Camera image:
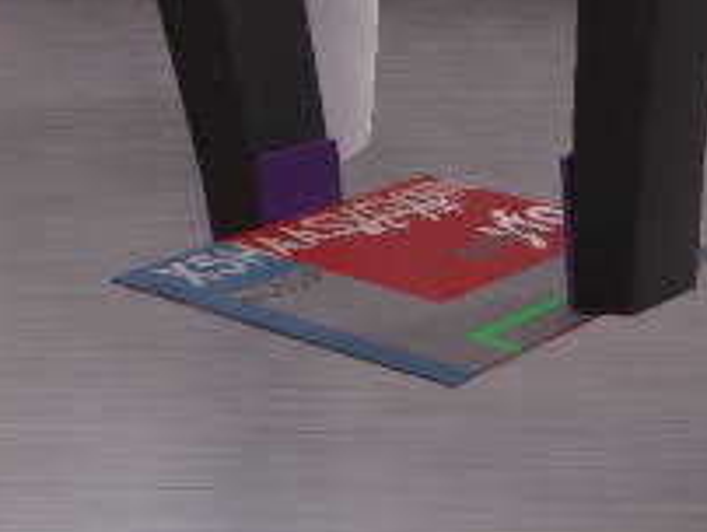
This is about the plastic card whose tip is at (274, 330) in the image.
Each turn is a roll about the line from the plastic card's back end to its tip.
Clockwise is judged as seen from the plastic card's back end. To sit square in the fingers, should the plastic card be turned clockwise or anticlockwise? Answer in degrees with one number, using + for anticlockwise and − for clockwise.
-13
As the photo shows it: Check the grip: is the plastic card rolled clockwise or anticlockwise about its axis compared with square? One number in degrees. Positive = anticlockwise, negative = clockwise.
-13
